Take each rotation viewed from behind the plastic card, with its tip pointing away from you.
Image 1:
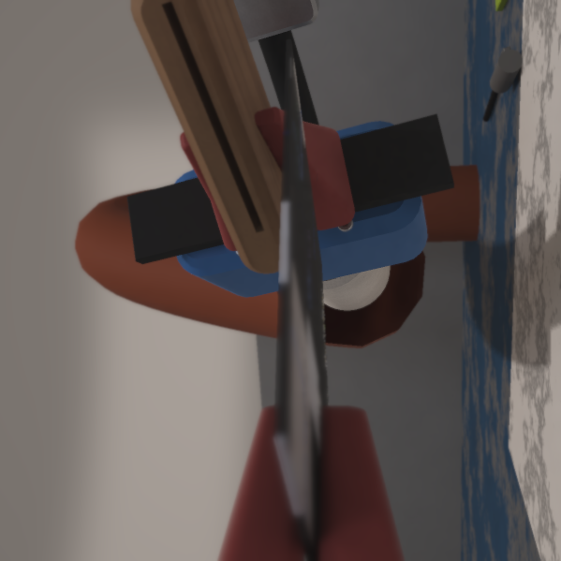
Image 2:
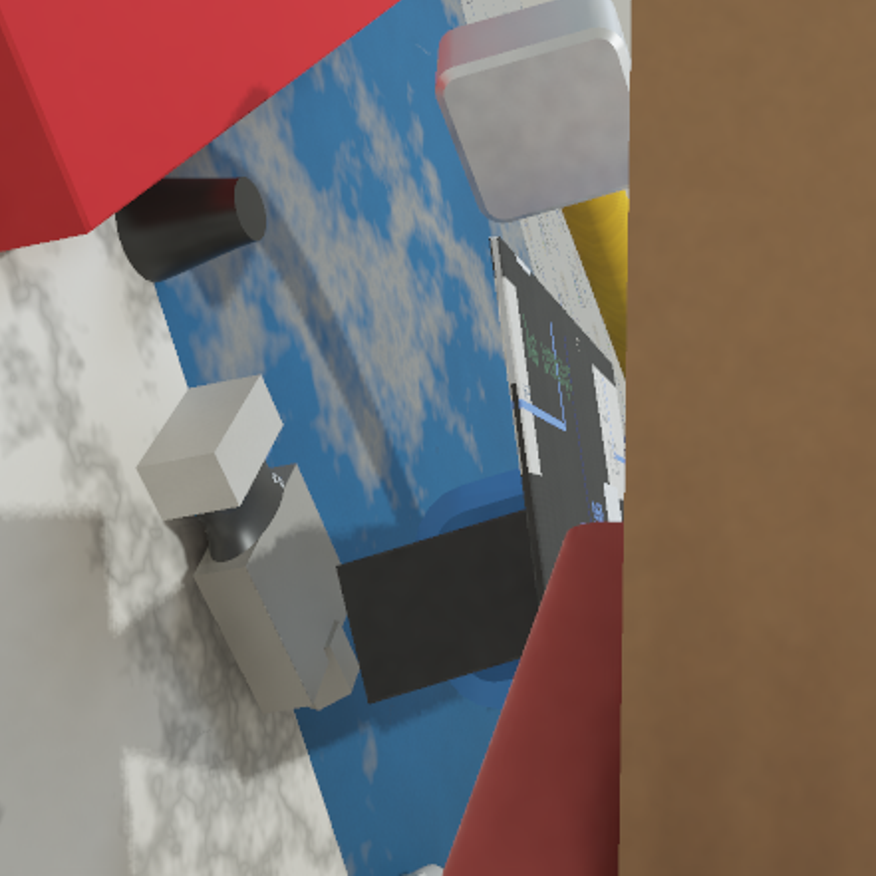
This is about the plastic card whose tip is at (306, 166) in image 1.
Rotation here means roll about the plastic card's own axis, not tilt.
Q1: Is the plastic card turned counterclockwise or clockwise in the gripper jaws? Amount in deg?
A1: counterclockwise, 7.0 degrees
